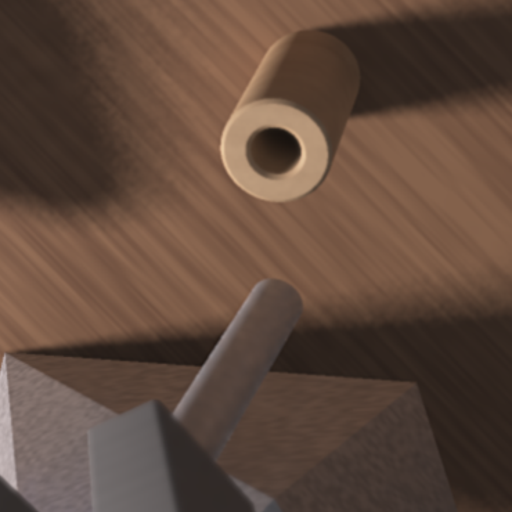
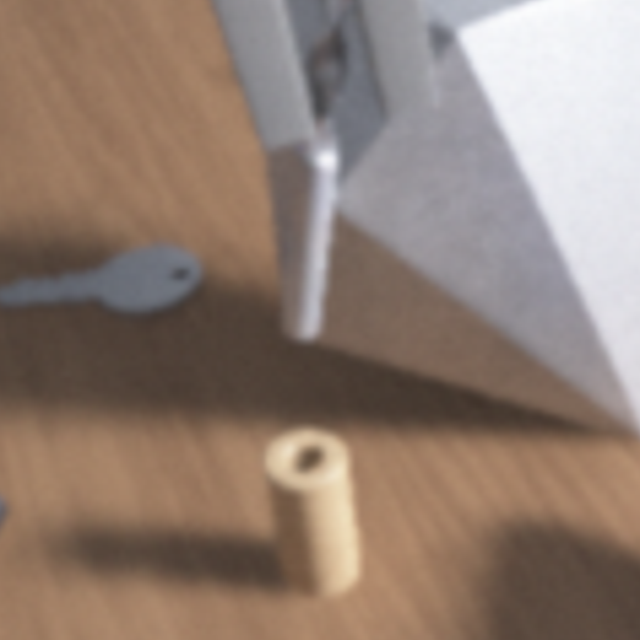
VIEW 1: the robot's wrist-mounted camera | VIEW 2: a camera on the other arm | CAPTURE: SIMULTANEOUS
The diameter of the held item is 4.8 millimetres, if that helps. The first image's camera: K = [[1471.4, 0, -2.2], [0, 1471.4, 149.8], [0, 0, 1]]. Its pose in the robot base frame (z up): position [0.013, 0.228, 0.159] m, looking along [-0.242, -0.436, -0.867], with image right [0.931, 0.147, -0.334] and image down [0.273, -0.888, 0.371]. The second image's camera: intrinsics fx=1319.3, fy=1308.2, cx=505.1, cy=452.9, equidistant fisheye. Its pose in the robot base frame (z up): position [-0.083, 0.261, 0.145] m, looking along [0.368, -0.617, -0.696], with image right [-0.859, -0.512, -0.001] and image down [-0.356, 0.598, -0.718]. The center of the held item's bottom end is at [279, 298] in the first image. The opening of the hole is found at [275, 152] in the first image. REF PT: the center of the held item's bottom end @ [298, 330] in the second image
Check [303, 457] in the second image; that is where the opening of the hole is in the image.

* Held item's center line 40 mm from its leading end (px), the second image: [327, 54]
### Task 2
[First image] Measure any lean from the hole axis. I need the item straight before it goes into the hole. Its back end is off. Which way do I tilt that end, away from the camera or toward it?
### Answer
Toward the camera.
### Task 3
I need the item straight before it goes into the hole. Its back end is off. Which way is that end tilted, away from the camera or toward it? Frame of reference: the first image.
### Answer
Away from the camera.
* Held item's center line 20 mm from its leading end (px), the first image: [201, 425]
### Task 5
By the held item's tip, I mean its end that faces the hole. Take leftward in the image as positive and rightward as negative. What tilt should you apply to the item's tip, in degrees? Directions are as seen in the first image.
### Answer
6°
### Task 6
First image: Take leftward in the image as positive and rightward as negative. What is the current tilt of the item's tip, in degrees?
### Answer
-6°
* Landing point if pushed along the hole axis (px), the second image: [310, 412]
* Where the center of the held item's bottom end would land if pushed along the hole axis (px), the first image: [303, 232]
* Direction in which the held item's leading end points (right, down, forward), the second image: [-0.17, 0.74, 0.66]
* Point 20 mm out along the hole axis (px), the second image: [286, 341]
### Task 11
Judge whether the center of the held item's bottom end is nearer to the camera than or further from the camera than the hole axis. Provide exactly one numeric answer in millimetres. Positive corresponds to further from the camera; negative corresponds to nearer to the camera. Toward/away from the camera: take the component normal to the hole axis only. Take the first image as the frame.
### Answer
7.0
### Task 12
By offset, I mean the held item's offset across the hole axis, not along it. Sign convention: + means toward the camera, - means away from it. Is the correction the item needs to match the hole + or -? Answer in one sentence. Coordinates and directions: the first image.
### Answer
The correction is +.
